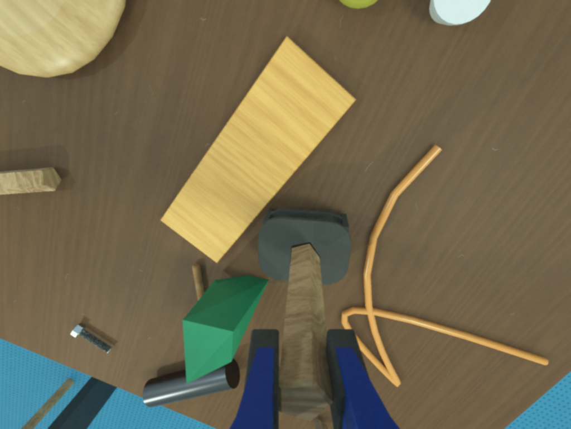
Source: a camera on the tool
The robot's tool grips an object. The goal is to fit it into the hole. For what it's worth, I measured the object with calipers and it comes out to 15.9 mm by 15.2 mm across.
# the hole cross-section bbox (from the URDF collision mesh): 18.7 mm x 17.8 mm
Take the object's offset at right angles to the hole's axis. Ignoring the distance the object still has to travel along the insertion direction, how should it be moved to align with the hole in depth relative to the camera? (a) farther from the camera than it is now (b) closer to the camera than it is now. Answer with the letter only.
a

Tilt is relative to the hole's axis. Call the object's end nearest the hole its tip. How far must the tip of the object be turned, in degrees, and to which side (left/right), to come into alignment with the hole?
3 degrees, right

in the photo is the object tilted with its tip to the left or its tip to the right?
left

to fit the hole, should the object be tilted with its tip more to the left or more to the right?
right
